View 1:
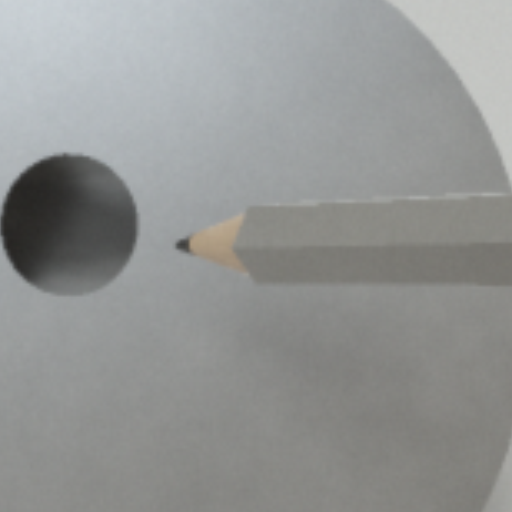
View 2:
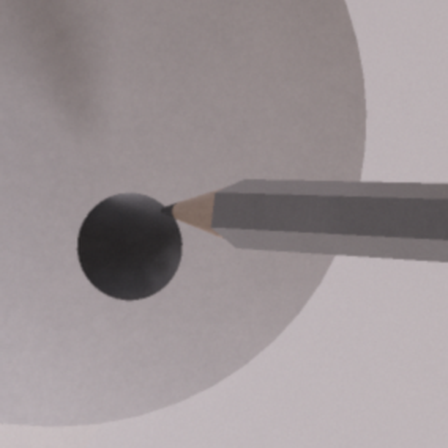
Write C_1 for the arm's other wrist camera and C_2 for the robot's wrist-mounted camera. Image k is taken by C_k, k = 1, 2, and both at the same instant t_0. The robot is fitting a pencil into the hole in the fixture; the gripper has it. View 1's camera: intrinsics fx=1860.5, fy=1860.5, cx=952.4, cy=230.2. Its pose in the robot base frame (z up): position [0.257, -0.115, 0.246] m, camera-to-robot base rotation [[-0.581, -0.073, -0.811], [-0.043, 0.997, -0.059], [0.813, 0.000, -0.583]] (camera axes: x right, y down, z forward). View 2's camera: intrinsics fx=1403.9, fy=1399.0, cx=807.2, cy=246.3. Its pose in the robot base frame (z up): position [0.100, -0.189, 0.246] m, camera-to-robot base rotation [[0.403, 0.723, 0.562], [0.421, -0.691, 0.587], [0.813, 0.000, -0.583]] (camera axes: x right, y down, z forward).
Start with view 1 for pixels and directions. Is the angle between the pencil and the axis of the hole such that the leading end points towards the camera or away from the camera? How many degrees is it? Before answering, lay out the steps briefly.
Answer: Leading end at (179, 245)
30 mm back along its center line: (373, 241)
If it were straight, that would be at (385, 246)
The difference has a component of 12.3 px towards the camera
At about 10.09 px/mm, that's 12.3 / 10.09 = 1.2 mm
Its back end leans asin(1.2 / 30) = 2° that way, so its leading end points away from the camera
Answer: 2 degrees away
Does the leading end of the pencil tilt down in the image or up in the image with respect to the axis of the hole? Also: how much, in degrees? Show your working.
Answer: Leading end at (179, 245)
30 mm back along its center line: (373, 241)
If it were straight, that would be at (385, 246)
The difference has a component of 6.0 px up in the image
At about 12.11 px/mm, that's 6.0 / 12.11 = 0.5 mm
Its back end leans asin(0.5 / 30) = 1° that way, so its leading end points down in the image
Answer: 1 degree down
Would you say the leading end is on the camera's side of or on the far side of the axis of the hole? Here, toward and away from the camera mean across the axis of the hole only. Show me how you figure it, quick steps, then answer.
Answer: View 1: leading end at (179, 245), hole at (71, 225)
View 2: leading end at (163, 210), hole at (131, 246)
Let g be the gap along the axis, d the offset away from view 1's camera, and s the offset downward in view 1
s ≈ 1.9 mm
In view 1 it looks 9.0 mm out along the axis: 0.48 g + 0.87 d - 0.01 s = 9.0
In view 2 it looks 3.4 mm out along the axis: 0.48 g - 0.65 d + 0.59 s = 3.4
Solving: g = 10.8 mm, d = 4.4 mm
Answer: far side
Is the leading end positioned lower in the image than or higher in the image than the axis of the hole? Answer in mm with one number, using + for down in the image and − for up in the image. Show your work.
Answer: Leading end at (179, 245), hole at (71, 225)
Gap along the axis ≈ 10.7 mm
Pushed straight in, it lands at (115, 244)
Its miss has a component of 19.6 px down in the image
Scale that way ≈ 10.57 px/mm
Offset = 19.6 / 10.57 = 1.9 mm
Answer: 1.9
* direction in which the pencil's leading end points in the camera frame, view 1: [-0.79, 0.02, 0.61]
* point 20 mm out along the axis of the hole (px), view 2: (223, 246)
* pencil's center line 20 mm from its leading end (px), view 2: (266, 214)
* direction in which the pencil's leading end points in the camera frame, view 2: [-0.82, -0.04, 0.57]
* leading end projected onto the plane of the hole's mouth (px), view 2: (115, 211)
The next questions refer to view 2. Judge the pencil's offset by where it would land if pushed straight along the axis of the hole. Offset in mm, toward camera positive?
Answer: 1.9 mm
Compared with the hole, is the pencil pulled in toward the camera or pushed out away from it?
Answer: Pulled in
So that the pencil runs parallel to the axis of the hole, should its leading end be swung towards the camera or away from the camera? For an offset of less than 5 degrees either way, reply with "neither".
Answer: neither
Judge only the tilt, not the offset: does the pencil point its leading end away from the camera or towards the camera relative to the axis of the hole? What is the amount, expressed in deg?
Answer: 1 degree towards
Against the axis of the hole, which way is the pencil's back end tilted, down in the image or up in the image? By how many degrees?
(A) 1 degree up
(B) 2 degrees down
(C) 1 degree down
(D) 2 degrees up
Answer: B
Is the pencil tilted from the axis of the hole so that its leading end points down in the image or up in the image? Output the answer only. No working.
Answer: up
